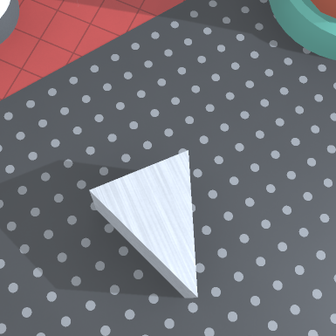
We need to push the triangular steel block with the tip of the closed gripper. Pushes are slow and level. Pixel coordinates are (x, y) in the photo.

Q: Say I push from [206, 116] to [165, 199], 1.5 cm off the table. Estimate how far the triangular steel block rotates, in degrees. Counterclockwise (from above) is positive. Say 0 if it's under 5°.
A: 0
